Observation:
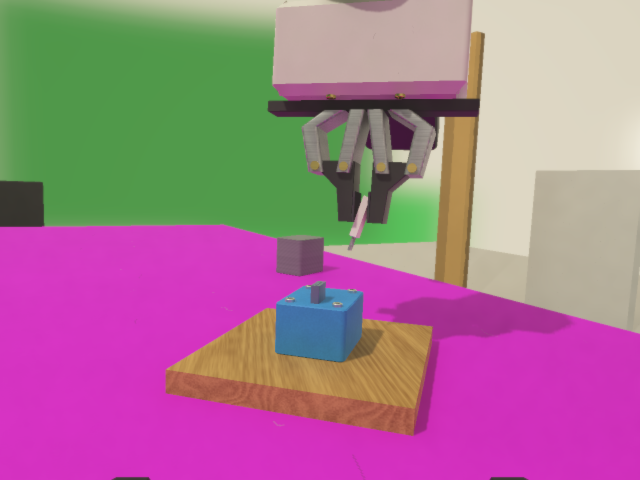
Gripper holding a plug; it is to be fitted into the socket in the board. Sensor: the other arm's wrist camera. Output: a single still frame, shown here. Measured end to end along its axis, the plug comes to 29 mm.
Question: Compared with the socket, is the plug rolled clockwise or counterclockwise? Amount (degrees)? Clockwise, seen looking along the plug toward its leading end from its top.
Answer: Can't tell exactly from this view: probably between 14° clockwise and 16° counterclockwise. I'd look again from closer, or from another side.
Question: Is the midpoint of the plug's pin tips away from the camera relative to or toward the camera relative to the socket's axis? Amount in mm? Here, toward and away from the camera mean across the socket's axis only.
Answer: Can't tell exactly from this view: probably between 27.0 mm away and 38.0 mm away. I'd look again from closer, or from another side.
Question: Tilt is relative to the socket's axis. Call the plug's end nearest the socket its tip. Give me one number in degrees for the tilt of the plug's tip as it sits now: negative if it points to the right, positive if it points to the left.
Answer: +17°
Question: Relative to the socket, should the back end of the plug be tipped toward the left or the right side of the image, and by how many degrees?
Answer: Toward the left side, 17 degrees
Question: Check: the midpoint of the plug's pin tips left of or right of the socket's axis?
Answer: Right
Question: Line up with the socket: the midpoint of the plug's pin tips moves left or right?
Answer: Left
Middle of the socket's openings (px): (318,283)
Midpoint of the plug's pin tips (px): (349,250)
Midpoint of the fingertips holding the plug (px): (362,222)
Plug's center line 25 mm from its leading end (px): (365,205)
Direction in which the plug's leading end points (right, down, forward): [-0.34, 0.94, 0.06]
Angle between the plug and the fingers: 16°
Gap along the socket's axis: 12.4 mm
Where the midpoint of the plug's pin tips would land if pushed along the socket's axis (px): (348,273)
